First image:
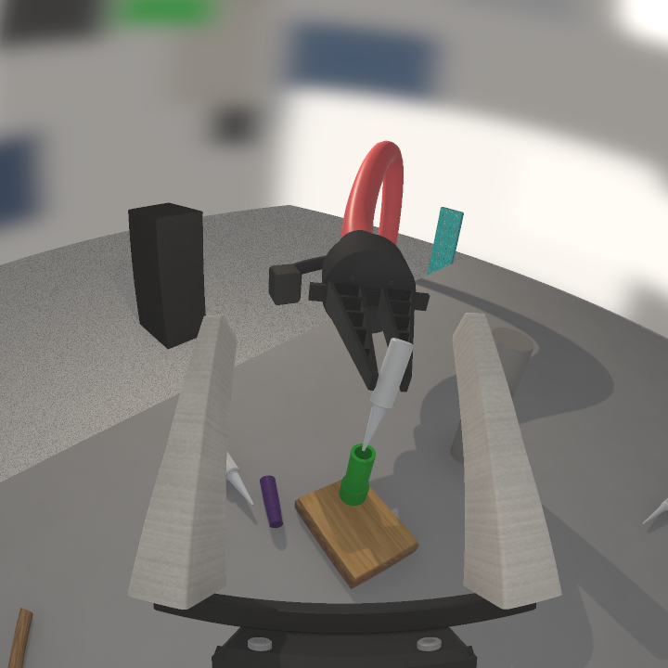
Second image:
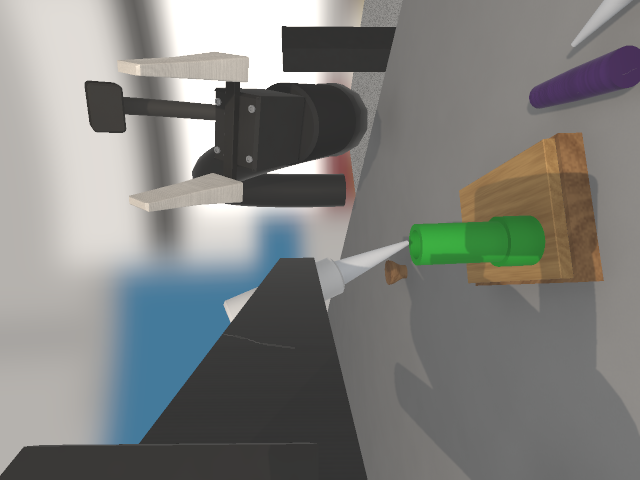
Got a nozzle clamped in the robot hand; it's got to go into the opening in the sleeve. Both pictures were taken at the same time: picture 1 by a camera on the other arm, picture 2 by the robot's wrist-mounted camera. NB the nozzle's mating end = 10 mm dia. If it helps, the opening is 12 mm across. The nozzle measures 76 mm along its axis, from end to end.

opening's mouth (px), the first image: x=363, y=452
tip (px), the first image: x=363, y=450
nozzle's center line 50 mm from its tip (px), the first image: x=388, y=381
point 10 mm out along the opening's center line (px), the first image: x=365, y=442
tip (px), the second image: x=407, y=242
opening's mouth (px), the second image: x=415, y=244
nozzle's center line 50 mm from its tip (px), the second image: x=298, y=291
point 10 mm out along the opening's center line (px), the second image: x=391, y=245
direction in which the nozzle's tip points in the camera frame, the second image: [0.88, -0.36, 0.30]
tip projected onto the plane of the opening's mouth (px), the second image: x=415, y=242
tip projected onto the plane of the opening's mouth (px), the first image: x=362, y=453

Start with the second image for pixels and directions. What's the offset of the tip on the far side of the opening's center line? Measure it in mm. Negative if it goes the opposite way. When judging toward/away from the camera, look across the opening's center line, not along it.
0

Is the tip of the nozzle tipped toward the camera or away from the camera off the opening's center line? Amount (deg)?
away, 14°

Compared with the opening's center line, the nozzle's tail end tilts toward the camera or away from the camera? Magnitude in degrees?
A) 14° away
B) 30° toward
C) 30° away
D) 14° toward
D

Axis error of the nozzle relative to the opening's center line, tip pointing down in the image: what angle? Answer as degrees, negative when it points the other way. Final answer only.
-19

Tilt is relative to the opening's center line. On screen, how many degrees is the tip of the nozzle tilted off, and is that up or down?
19°, up

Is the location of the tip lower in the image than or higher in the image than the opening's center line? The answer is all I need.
higher

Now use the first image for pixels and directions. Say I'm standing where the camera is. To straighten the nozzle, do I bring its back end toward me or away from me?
Toward

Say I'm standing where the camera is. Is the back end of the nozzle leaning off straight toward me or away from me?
Away
